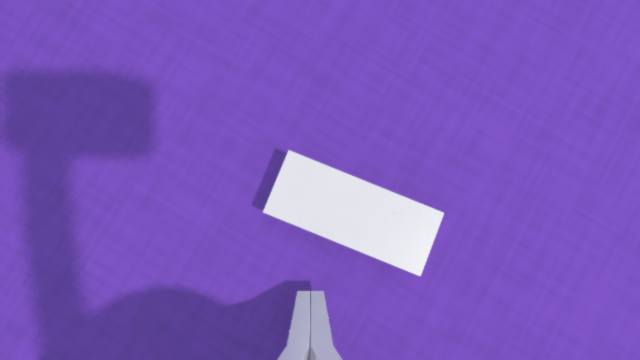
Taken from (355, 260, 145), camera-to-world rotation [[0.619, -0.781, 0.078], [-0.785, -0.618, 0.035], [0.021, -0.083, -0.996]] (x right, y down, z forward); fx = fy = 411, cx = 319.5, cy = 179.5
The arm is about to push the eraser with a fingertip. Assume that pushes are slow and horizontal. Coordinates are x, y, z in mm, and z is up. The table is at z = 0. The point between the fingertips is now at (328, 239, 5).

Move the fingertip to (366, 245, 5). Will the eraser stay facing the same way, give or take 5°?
No
